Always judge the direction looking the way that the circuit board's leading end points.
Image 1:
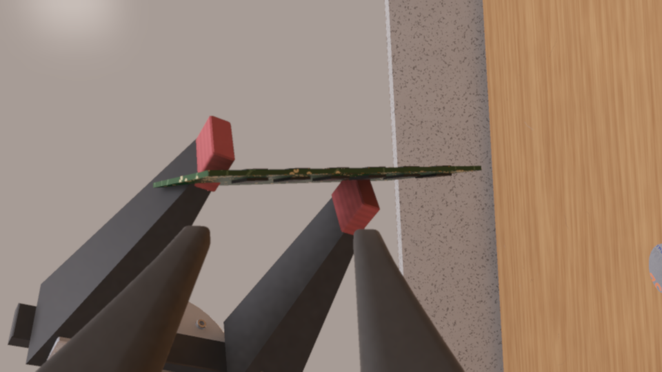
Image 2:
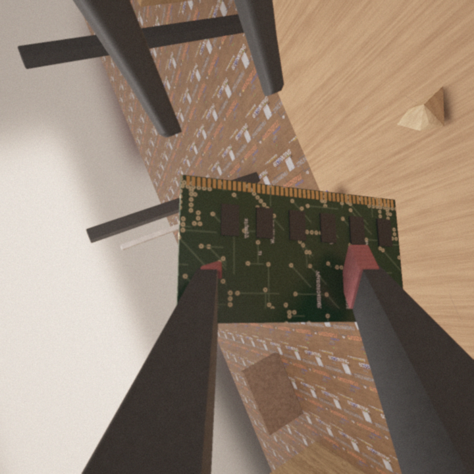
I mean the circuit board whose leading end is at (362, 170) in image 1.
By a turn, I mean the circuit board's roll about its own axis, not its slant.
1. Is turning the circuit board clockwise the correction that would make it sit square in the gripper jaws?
no
